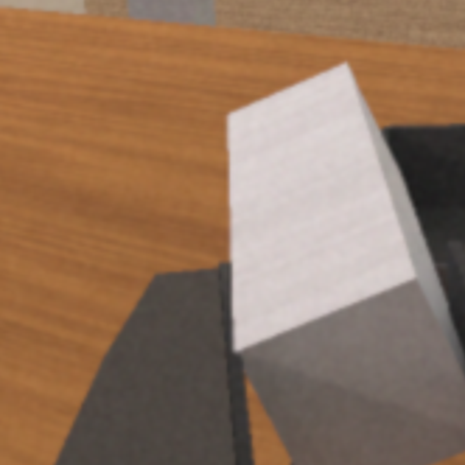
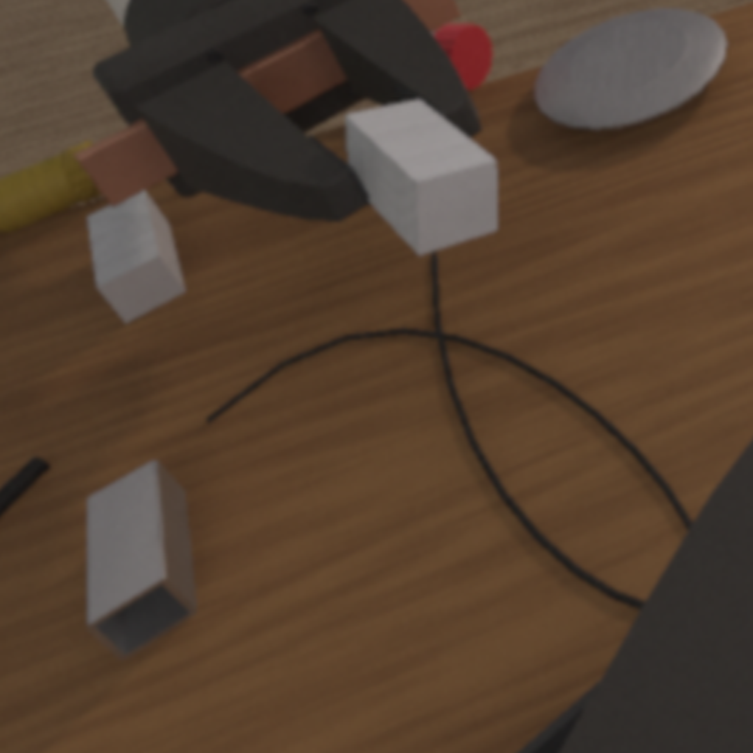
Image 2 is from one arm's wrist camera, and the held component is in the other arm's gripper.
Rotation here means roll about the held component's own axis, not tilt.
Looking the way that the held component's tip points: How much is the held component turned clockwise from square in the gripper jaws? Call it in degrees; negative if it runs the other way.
-21
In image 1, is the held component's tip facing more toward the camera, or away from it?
away
